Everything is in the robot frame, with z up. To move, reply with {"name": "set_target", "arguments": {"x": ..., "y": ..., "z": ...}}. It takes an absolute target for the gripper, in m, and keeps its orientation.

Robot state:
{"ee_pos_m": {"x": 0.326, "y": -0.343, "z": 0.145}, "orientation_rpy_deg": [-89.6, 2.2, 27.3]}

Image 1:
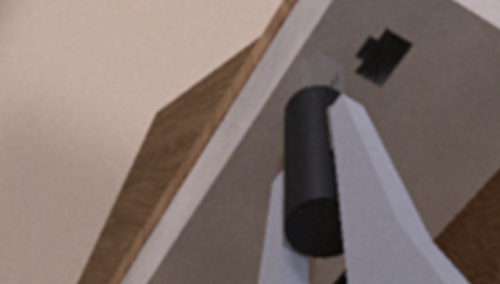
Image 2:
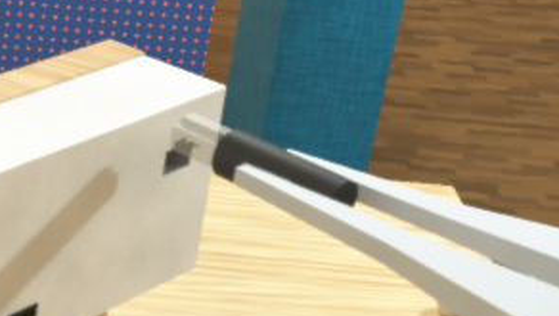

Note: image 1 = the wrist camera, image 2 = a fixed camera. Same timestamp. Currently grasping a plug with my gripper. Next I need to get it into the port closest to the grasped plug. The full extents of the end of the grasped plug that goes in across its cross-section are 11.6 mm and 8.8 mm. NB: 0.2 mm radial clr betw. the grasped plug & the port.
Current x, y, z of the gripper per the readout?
{"x": 0.326, "y": -0.343, "z": 0.145}

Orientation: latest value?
[-89.6, 2.2, 27.3]
